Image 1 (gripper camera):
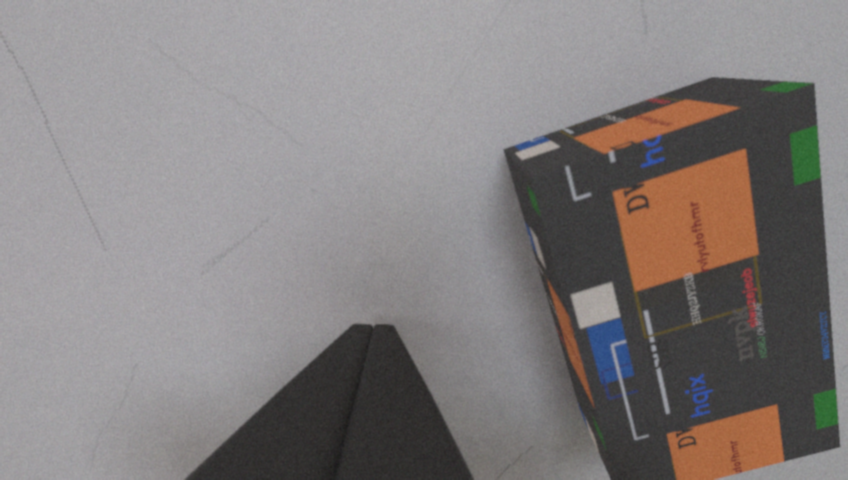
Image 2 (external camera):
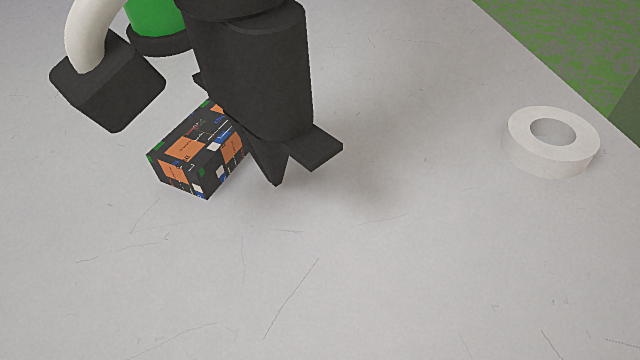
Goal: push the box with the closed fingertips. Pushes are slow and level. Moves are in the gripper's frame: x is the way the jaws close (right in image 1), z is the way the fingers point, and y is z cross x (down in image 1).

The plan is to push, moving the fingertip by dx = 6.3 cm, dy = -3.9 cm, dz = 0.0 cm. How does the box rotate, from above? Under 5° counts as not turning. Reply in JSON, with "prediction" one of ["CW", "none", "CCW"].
{"prediction": "CW"}
